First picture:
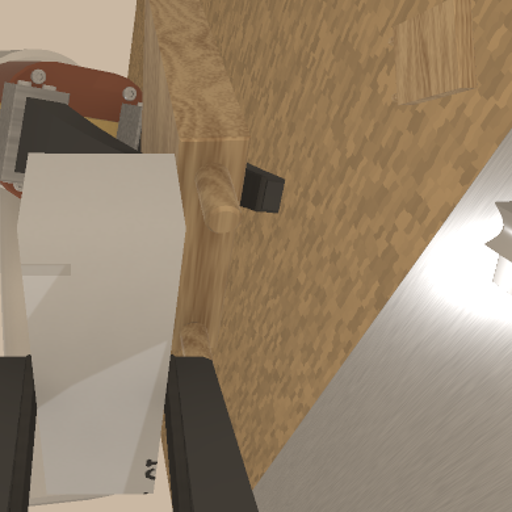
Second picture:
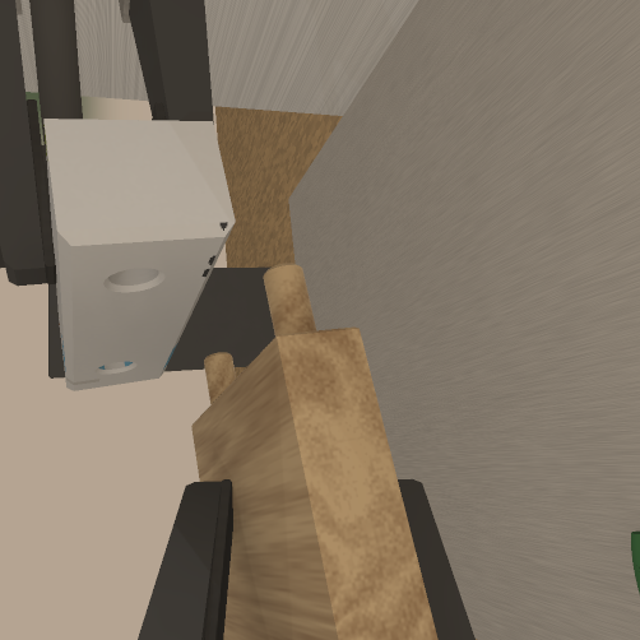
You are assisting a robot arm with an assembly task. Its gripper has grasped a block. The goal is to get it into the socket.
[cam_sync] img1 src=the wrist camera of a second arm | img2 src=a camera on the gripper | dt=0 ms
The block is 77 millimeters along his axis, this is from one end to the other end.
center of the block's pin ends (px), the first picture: (211, 310)
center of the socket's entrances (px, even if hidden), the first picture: (95, 312)
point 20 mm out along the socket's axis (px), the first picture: (95, 231)
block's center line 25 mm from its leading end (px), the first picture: (191, 213)
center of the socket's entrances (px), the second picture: (123, 332)
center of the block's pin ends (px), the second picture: (244, 320)
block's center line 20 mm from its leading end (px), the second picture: (265, 432)
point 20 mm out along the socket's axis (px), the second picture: (142, 455)
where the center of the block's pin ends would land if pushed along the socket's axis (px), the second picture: (243, 318)
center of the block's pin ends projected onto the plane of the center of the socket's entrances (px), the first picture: (211, 311)
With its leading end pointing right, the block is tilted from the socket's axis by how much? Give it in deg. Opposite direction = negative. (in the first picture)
2
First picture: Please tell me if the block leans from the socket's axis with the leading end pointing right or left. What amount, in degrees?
right, 2 degrees
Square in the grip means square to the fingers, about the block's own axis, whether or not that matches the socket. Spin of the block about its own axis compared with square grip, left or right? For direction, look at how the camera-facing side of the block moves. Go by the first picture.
left
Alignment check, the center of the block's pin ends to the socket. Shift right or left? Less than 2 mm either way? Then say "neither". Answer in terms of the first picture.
left
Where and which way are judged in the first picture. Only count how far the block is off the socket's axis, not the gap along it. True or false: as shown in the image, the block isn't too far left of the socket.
True
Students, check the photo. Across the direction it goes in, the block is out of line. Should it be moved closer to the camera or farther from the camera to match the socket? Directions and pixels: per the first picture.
Closer
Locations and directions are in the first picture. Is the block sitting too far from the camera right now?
Yes
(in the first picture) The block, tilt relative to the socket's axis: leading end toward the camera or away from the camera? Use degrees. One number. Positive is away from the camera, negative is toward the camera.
0
